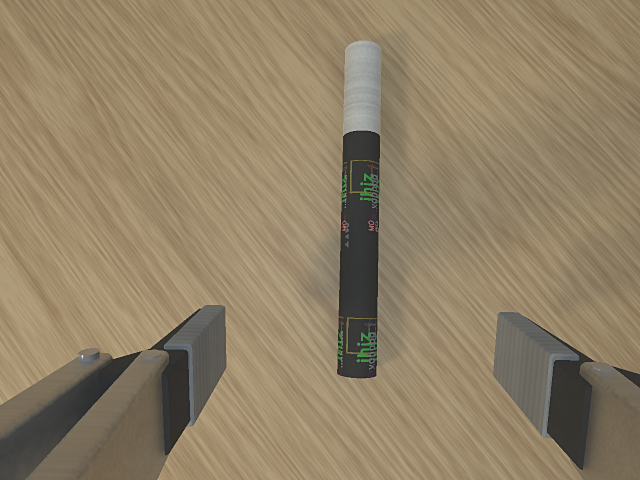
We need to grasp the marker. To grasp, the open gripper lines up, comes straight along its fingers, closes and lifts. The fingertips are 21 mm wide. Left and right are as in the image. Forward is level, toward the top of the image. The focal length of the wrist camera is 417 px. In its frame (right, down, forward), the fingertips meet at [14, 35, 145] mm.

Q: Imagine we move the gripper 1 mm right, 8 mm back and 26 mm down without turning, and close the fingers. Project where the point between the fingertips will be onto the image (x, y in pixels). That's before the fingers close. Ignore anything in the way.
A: [358, 353]

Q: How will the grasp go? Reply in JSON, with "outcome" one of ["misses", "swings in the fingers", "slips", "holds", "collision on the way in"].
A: {"outcome": "holds"}

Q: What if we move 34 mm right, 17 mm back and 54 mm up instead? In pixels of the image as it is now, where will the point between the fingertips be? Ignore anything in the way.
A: [539, 456]

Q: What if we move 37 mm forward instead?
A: [358, 236]

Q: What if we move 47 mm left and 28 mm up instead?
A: [200, 352]

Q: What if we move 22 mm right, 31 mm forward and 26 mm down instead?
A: [406, 256]
